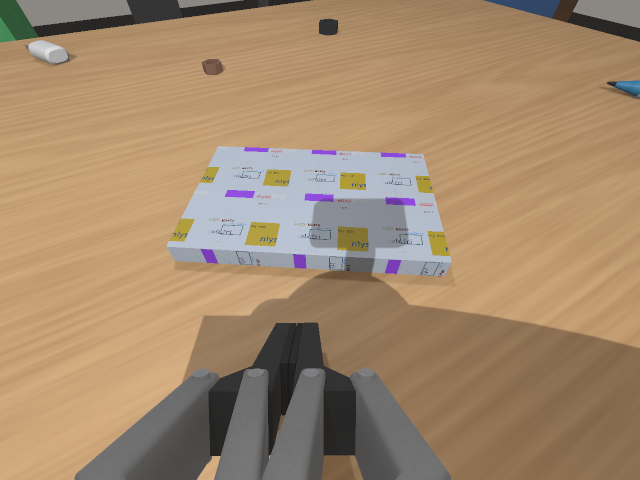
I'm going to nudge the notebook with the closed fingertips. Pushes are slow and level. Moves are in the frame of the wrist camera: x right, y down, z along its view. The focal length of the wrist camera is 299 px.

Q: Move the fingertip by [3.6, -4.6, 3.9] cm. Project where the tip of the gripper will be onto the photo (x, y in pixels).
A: [365, 238]

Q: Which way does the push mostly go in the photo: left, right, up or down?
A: up

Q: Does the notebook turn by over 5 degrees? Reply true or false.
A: true
